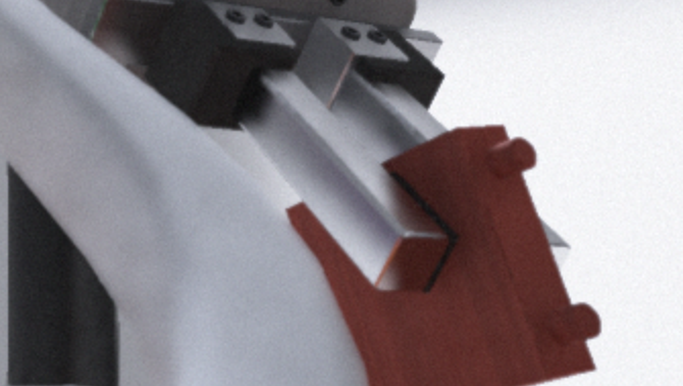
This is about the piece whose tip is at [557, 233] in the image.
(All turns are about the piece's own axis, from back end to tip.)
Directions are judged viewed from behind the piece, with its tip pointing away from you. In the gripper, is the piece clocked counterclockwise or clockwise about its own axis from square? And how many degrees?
8.1° clockwise
